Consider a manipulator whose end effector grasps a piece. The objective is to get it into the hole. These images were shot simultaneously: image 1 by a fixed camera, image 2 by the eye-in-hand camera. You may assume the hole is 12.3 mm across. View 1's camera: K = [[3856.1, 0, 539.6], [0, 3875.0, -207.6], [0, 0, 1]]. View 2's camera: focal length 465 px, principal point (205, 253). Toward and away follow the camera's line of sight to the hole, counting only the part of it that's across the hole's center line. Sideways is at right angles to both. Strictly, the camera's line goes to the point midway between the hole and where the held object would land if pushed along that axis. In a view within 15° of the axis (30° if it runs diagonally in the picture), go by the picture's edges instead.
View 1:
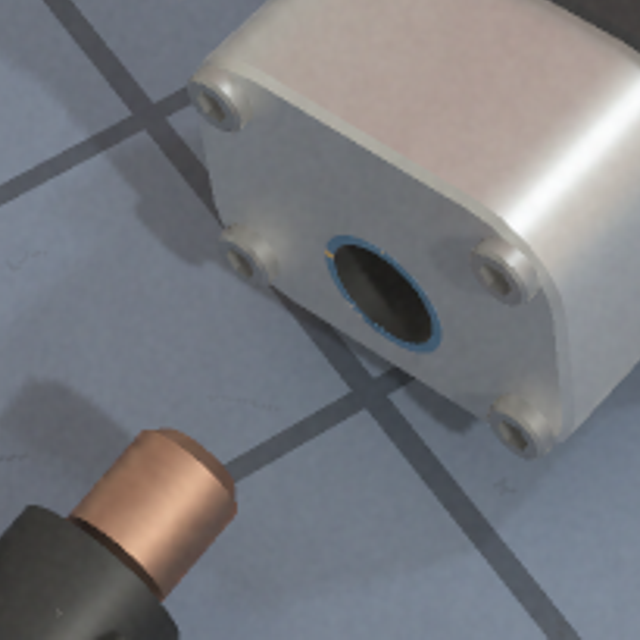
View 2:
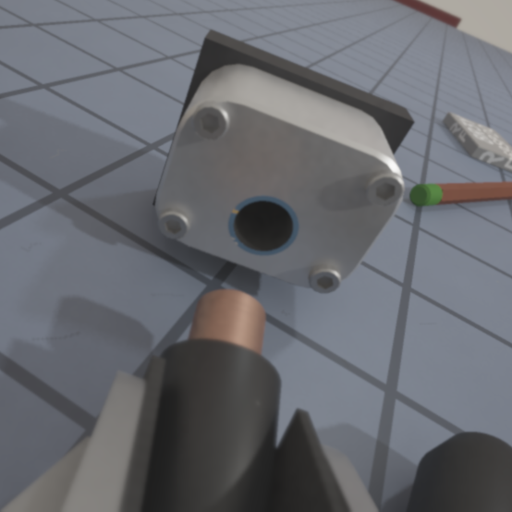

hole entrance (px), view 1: (383, 294)
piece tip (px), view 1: (200, 458)
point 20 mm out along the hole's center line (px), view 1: (243, 434)
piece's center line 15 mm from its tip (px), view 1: (95, 582)
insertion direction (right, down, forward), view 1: [0.62, -0.58, 0.52]
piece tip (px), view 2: (232, 305)
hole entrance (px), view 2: (263, 226)
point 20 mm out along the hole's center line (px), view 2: (258, 288)
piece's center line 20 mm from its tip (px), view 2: (211, 414)
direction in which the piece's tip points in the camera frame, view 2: [0.19, -0.68, 0.71]
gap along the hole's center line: 22.9 mm
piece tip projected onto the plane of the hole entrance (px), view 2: (242, 233)
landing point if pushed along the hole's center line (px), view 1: (360, 298)
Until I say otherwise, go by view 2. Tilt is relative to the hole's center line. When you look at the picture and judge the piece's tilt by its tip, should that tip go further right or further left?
The tip should go further left.
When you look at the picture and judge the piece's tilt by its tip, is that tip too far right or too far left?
The tip is too far right.
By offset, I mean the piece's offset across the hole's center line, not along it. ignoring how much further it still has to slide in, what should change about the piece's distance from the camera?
make it closer
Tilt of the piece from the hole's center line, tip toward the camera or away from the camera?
toward
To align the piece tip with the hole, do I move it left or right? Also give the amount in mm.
4.0 mm right
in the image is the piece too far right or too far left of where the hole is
too far left
